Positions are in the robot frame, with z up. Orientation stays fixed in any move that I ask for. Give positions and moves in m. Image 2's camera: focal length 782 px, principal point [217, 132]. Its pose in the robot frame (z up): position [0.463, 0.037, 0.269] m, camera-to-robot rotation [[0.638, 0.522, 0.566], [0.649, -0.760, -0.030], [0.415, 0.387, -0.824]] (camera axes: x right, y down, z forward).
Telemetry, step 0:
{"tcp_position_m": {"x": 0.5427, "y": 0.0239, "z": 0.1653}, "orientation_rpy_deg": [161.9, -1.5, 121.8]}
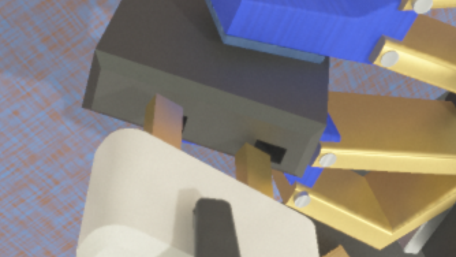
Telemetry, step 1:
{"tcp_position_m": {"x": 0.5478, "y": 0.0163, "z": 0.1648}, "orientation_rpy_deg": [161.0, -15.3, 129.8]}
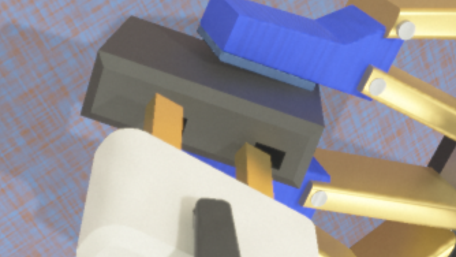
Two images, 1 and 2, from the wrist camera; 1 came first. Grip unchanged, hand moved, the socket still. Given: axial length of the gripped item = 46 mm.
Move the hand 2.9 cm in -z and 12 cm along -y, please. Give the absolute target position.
{"x": 0.5478, "y": -0.1037, "z": 0.1358}
